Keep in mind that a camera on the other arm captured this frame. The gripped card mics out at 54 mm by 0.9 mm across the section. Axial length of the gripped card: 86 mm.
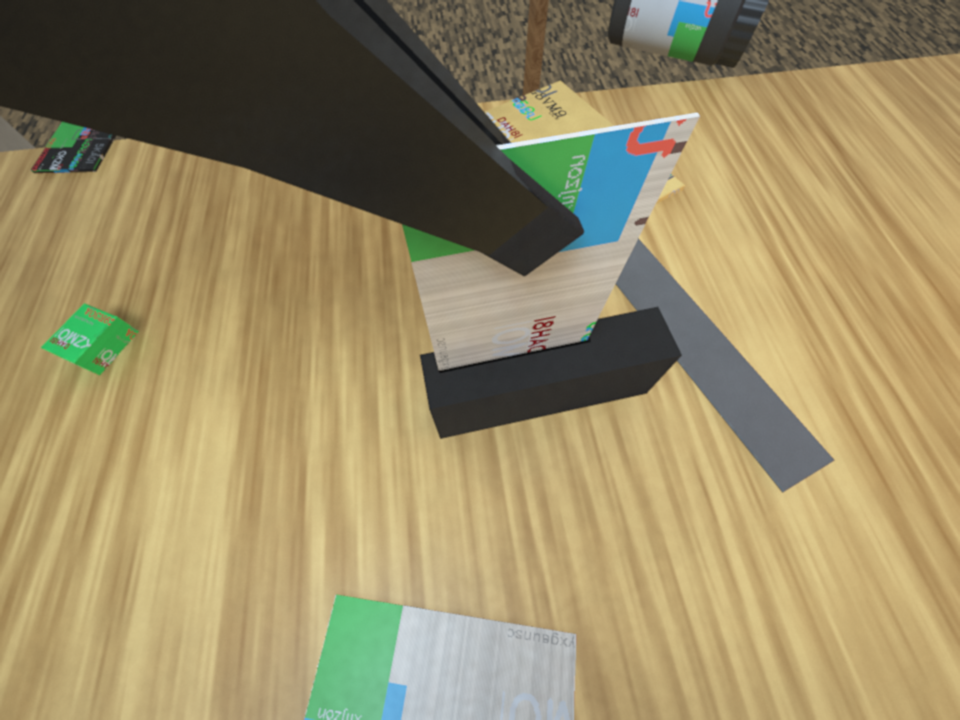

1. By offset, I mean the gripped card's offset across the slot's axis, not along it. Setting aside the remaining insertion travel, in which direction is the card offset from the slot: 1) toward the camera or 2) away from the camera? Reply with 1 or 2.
1

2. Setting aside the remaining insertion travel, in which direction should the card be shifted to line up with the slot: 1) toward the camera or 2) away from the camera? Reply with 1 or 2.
2

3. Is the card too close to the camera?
Yes.

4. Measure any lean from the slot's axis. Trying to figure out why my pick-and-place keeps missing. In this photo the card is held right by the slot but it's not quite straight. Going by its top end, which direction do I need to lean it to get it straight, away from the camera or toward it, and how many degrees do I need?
Away from the camera, 2°

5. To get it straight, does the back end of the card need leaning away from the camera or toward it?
Away from the camera
